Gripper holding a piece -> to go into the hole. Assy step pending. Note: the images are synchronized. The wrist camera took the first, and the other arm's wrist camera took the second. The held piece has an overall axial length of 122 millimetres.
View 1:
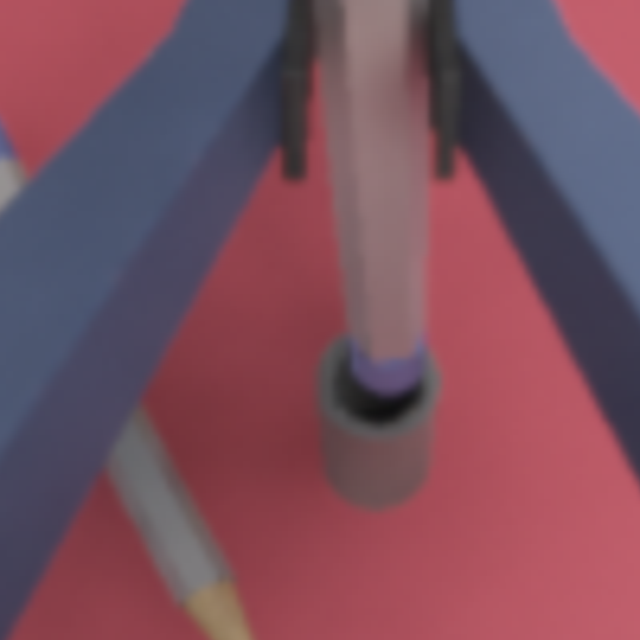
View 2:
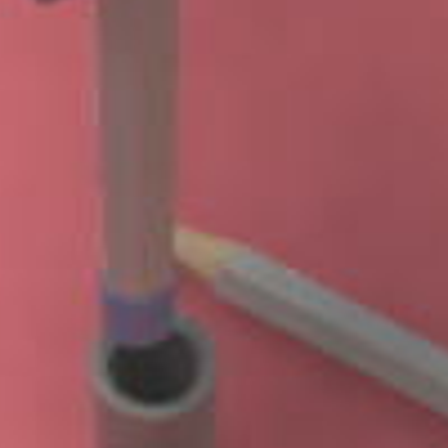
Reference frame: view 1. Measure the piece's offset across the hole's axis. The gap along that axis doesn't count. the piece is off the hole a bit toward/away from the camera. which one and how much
toward, 1.3 mm

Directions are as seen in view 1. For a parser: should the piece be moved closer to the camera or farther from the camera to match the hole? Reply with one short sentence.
It should be moved farther from the camera.

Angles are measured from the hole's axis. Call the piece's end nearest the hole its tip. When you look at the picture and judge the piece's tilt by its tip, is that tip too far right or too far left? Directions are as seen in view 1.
The tip is too far right.

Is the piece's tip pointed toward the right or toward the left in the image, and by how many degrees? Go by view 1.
Toward the right, 1.9°

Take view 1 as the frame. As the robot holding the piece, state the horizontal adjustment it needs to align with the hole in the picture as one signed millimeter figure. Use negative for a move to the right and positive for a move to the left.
+1.4 mm

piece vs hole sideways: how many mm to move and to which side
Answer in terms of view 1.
1.4 mm, left

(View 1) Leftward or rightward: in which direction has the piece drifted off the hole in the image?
Rightward
